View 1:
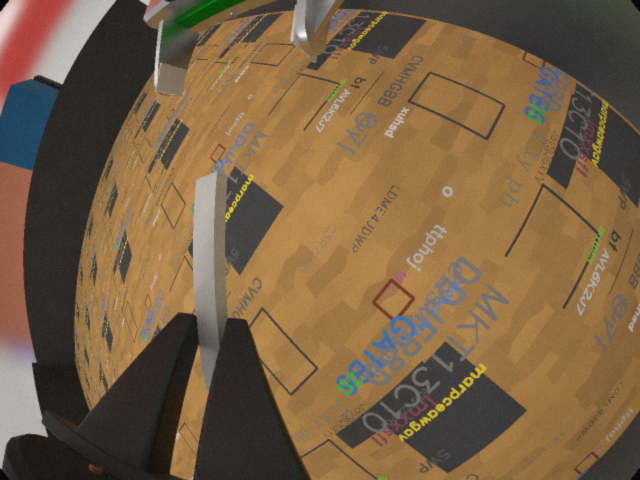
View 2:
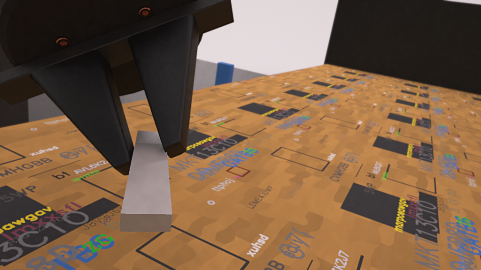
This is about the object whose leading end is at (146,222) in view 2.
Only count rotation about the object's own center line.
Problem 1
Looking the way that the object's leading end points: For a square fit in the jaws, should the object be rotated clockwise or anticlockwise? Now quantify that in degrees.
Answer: 28° clockwise

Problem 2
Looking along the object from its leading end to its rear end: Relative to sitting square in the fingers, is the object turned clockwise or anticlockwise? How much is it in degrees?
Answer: 28° clockwise
